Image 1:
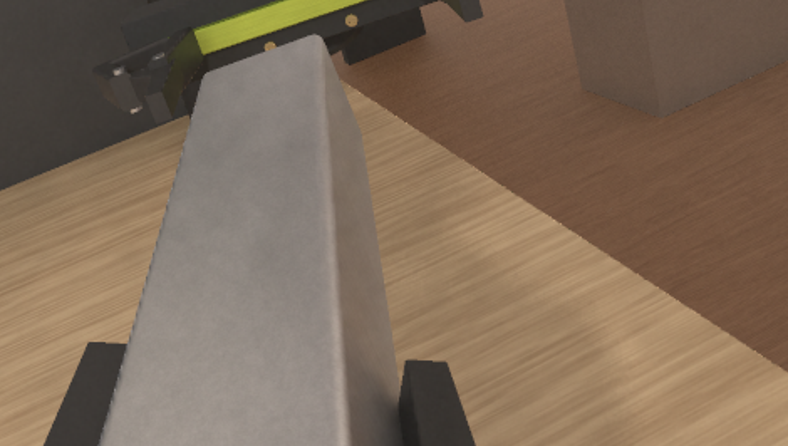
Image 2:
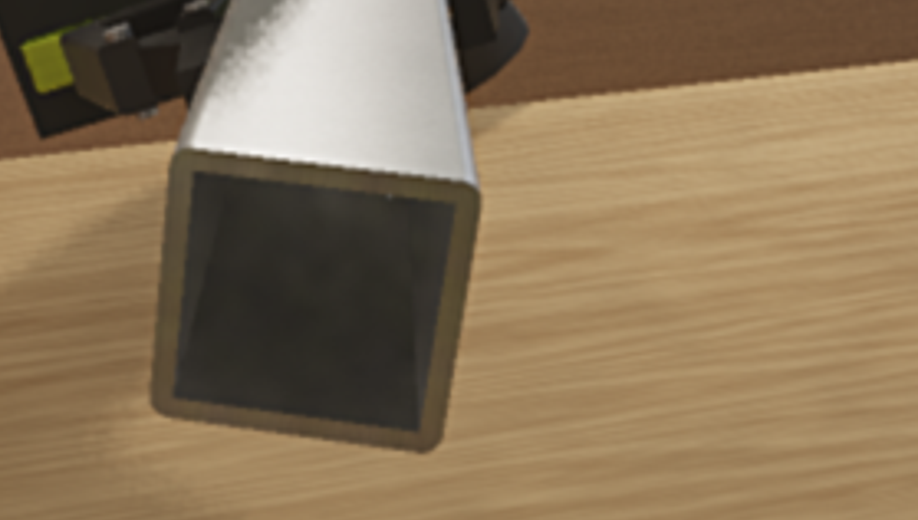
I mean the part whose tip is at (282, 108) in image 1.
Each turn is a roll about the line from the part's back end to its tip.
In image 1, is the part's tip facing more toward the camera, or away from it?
Away
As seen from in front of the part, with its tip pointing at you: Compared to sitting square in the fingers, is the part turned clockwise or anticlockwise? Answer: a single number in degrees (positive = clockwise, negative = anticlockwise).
24
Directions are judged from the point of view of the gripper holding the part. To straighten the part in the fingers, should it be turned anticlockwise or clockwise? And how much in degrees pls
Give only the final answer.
24 degrees clockwise
